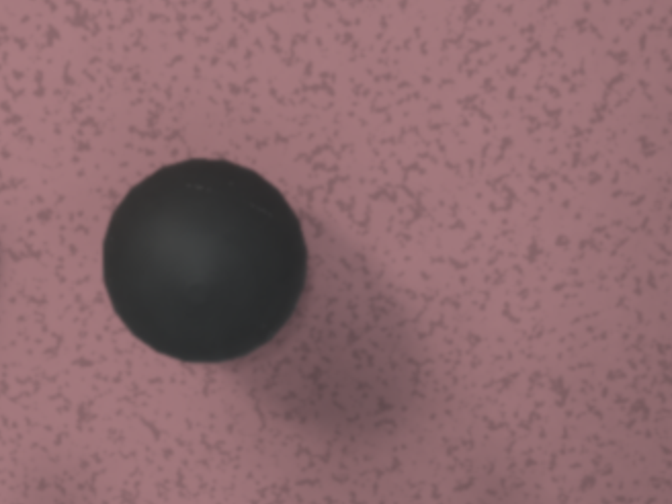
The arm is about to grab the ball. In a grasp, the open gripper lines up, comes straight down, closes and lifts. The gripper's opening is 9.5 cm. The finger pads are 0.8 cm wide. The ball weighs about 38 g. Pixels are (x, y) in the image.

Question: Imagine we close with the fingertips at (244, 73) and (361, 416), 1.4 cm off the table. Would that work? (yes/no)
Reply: no
